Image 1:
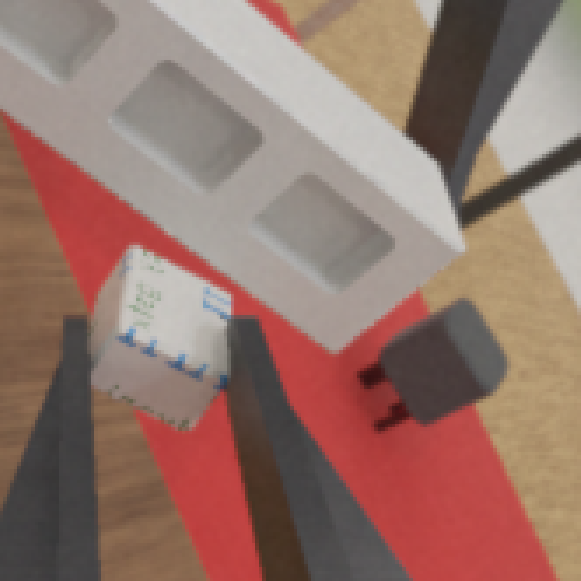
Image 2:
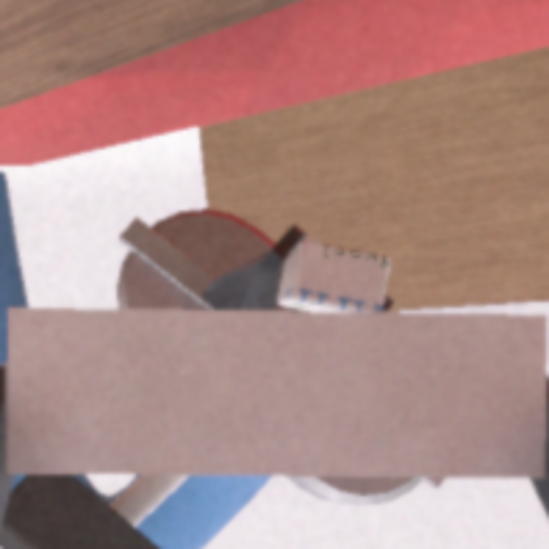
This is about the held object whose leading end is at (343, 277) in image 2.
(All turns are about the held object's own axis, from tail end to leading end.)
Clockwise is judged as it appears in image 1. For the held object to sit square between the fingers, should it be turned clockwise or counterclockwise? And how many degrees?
counterclockwise, 27°
